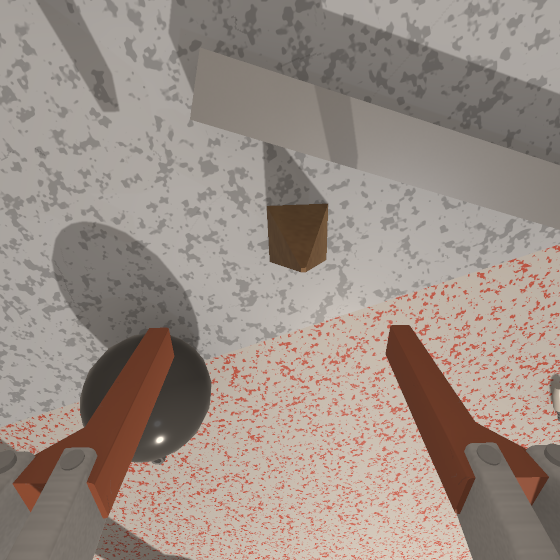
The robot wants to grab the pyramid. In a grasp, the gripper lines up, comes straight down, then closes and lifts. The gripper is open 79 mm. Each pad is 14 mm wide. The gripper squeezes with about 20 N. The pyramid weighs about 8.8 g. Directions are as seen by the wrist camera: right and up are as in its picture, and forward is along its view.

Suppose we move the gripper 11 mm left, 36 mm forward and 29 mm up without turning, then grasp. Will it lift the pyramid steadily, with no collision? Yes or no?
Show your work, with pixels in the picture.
Open fingertips: [172, 267] and [339, 266]
Their height above the table: 23 mm
Way in: clear.
The fingers overlap it by 19 mm from their tips.
Width at the pads: 15 mm
Once gripped, the pads press on it about 20° from head-on.
Weight: about 8.8 g
Center of mass: [298, 242], 5 mm horizontally from the middle of where it's gripped
The pads can hold that.
Answer: Yes

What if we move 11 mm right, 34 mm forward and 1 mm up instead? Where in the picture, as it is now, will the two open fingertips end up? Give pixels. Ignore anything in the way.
[218, 326] and [387, 324]

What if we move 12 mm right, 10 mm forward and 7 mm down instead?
[210, 355] and [410, 353]

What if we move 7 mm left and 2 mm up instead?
[152, 336] and [368, 334]
